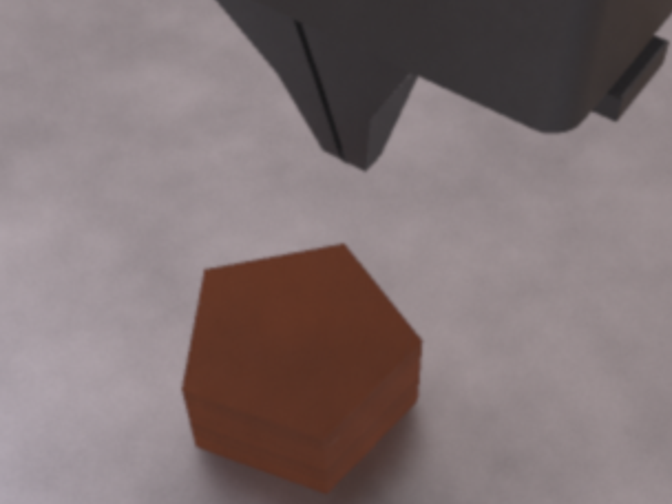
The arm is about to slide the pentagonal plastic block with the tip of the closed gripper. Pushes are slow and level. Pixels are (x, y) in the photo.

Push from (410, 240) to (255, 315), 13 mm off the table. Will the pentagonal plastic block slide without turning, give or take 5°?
No
